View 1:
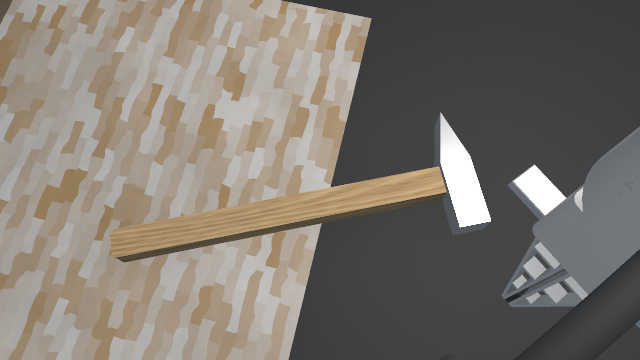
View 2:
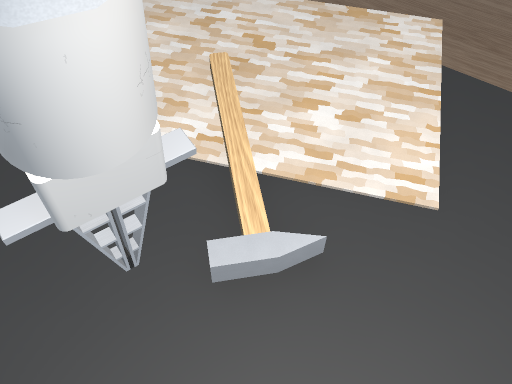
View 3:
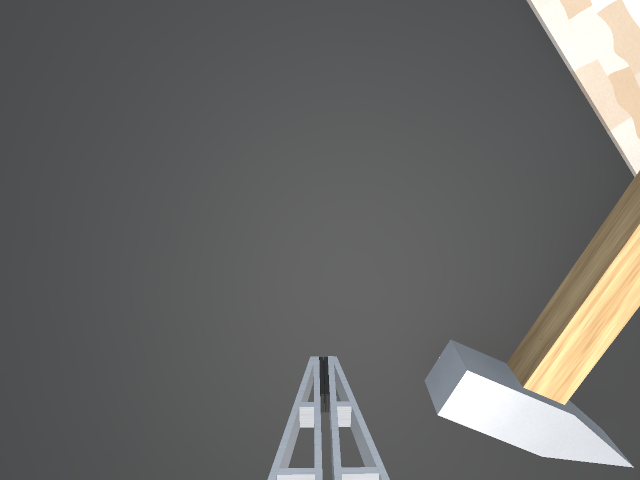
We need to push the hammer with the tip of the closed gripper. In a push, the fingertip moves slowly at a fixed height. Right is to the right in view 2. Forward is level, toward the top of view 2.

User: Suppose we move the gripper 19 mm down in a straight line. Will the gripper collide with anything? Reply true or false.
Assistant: false
